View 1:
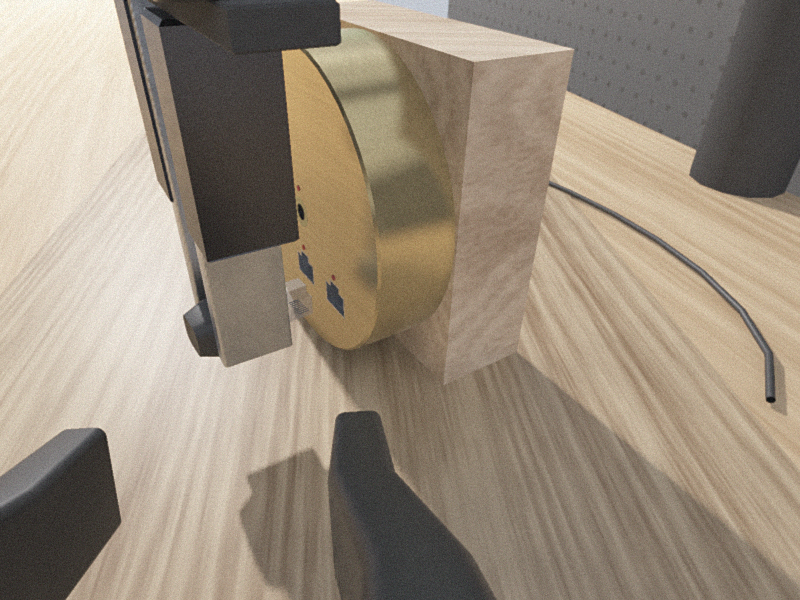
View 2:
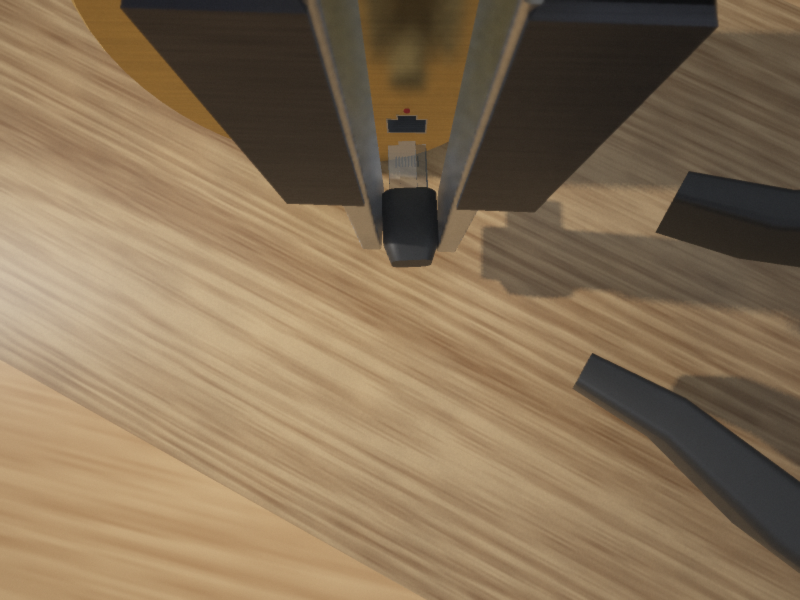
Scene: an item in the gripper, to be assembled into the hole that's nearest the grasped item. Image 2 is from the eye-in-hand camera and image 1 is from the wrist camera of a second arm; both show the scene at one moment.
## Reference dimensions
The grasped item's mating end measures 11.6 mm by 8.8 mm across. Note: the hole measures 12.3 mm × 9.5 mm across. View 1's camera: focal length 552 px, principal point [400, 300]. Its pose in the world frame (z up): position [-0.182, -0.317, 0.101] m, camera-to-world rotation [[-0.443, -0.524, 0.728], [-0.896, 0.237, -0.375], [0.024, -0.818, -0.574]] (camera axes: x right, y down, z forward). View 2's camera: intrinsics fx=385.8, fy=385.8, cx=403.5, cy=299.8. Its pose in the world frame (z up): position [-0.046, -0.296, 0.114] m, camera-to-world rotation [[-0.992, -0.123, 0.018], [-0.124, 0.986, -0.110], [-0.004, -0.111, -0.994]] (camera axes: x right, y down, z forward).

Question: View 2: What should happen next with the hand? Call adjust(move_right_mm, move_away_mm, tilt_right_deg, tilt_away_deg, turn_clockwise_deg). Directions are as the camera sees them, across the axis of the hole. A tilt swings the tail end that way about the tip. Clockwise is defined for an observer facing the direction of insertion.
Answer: adjust(-0.1, 5.2, -3, 0, 0)
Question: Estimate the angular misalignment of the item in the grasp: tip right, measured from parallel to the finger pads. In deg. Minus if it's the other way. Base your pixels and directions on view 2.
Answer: -4
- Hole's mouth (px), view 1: [335, 299]
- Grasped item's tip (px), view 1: [304, 296]
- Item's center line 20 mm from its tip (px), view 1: [244, 317]
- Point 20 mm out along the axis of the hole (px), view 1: [278, 317]
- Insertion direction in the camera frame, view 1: [0.84, -0.29, 0.45]
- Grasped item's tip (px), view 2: [406, 149]
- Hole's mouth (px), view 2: [406, 126]
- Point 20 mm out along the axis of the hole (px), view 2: [406, 184]
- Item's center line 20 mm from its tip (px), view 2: [409, 211]
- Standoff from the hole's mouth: 10.9 mm
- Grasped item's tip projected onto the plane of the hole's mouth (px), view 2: [407, 116]
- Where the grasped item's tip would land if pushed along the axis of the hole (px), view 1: [334, 286]
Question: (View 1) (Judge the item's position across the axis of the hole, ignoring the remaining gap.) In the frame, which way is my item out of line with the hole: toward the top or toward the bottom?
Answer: top
